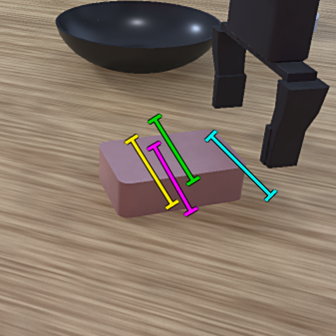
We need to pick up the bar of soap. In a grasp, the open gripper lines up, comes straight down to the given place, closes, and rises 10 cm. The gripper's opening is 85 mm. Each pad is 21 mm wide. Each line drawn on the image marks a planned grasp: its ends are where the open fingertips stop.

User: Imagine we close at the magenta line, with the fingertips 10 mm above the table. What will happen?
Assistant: It's held firmly, and lifts cleanly.
